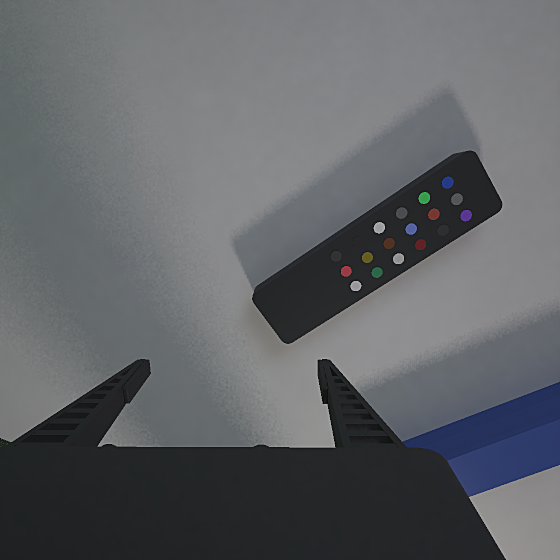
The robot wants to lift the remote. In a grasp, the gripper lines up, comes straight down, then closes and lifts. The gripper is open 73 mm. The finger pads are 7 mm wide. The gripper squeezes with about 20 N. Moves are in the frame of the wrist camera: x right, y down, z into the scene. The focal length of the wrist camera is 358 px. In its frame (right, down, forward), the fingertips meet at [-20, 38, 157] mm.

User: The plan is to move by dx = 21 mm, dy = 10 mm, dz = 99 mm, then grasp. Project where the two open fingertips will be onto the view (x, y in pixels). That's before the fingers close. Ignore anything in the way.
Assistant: [230, 346] and [332, 346]

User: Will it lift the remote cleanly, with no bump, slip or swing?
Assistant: No.

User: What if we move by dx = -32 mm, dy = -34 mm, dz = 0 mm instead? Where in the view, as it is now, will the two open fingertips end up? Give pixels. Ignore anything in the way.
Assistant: [78, 289] and [244, 289]

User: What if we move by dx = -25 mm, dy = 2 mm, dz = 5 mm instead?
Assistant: [99, 368] and [260, 368]

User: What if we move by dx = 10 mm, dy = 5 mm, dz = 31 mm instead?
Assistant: [190, 361] and [329, 361]

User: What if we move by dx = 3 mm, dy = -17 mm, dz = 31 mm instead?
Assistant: [178, 319] and [317, 319]
